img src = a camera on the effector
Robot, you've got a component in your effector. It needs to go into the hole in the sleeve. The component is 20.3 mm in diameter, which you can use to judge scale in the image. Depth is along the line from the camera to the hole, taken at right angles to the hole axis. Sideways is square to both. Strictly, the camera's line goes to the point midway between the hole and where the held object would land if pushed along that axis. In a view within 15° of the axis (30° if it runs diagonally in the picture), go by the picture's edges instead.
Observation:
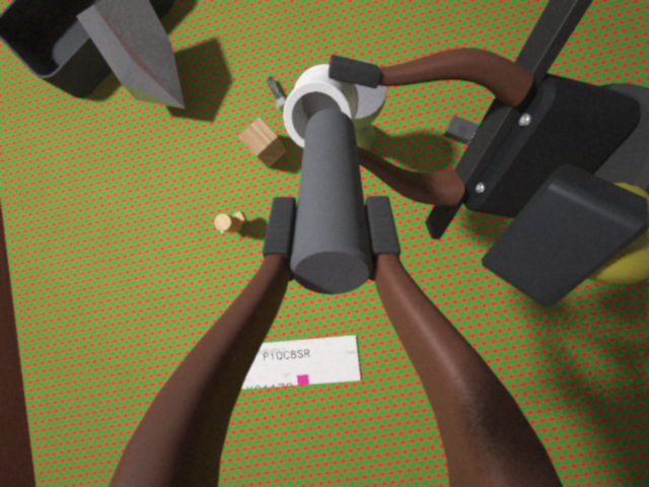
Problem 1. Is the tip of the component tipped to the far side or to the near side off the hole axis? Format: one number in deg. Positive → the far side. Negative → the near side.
-3
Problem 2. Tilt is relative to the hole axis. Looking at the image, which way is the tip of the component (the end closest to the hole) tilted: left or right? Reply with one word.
left
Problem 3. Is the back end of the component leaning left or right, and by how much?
Right, 10°
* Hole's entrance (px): [317, 119]
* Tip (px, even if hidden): [330, 132]
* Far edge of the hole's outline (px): [308, 142]
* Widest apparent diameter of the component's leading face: 43 px
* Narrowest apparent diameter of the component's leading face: 41 px
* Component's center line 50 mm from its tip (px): [330, 214]
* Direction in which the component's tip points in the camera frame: [0.01, -0.73, 0.68]
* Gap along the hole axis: 3.2 mm
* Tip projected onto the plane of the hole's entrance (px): [331, 129]
